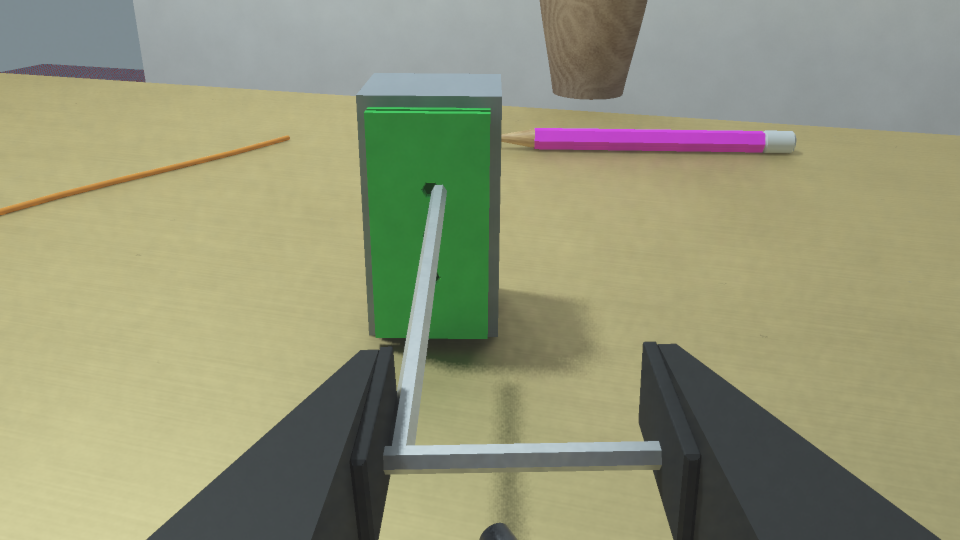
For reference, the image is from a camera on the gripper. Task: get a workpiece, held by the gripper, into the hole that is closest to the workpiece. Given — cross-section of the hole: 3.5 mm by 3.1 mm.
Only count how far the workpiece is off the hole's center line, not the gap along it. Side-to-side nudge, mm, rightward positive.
-1.8 mm
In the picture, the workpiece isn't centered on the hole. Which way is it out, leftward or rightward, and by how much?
Rightward, 1.8 mm
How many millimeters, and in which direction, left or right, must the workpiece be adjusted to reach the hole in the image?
1.8 mm, left
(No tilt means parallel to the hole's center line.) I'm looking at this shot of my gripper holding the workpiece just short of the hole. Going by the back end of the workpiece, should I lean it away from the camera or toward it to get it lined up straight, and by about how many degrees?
Toward the camera, 4°
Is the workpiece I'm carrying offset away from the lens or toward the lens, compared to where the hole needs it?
It's offset toward the lens.
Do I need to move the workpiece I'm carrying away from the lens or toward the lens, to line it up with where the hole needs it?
I need to move it away from the lens.
